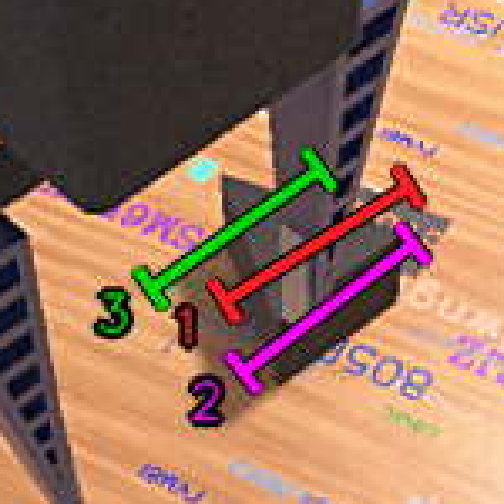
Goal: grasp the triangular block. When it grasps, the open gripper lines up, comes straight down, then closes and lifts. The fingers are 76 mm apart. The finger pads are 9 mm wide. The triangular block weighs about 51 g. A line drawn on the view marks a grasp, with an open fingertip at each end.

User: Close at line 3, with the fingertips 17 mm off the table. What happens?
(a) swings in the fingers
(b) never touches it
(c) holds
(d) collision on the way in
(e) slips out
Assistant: c
